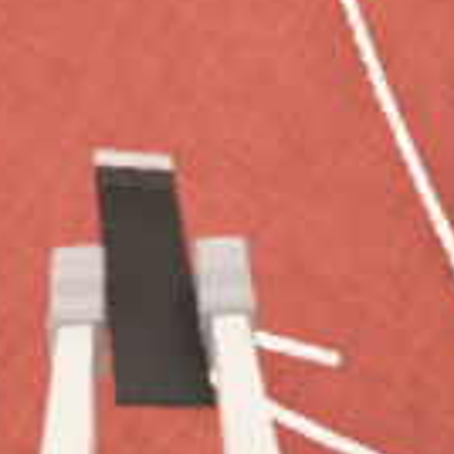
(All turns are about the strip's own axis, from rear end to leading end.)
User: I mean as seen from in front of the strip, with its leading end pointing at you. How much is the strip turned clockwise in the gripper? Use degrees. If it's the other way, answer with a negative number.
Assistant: -11.0
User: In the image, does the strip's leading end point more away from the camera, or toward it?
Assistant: away
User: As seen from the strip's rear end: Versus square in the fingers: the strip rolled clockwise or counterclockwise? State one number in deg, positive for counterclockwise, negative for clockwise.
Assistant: -11.0
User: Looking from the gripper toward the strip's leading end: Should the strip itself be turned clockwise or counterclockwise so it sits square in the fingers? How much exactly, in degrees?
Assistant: counterclockwise, 11.0°
